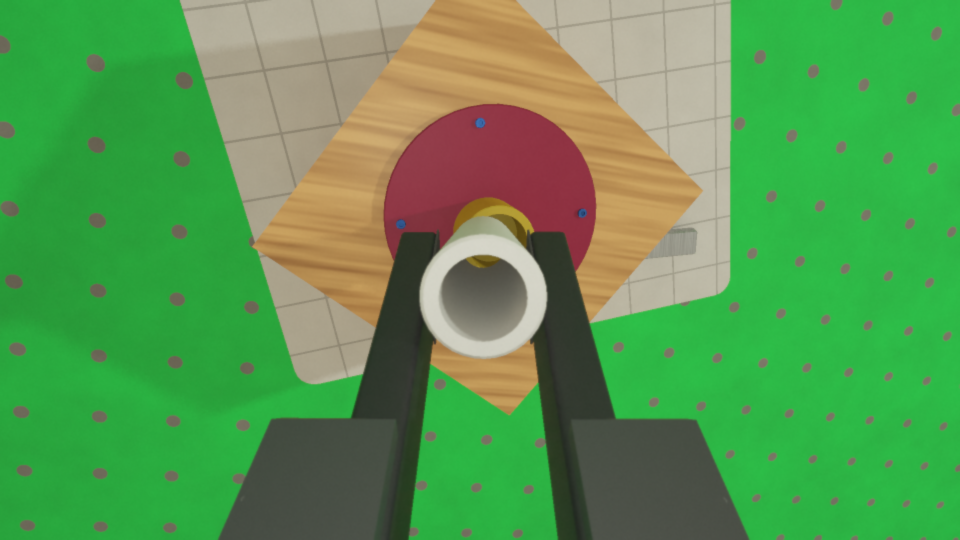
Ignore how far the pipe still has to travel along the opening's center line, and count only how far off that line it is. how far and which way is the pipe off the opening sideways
7.3 mm left
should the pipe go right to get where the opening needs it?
yes
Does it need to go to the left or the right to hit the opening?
right
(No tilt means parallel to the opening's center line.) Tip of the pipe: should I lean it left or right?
Left.
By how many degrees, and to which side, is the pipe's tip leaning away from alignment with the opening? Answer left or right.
10.0 degrees, right
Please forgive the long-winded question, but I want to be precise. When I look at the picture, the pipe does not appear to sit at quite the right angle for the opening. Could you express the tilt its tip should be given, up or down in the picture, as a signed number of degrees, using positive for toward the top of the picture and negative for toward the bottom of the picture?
+7.8°
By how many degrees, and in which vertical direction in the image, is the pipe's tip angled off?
7.8° down
